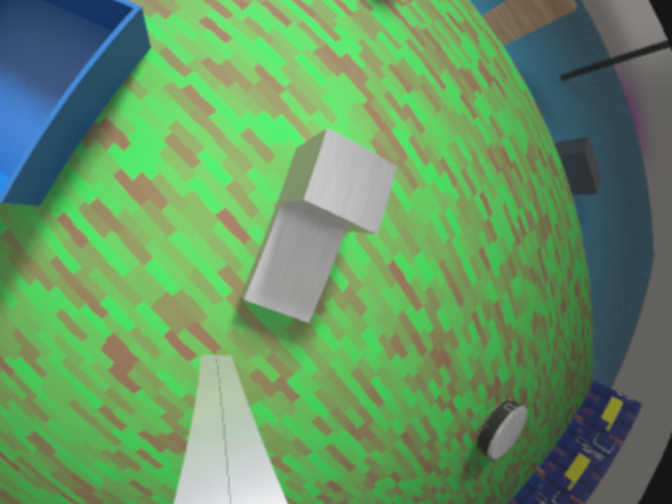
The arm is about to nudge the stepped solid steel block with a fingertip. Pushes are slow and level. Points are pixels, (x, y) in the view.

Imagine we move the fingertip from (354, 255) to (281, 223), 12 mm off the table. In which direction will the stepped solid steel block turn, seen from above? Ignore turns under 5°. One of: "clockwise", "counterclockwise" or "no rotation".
clockwise
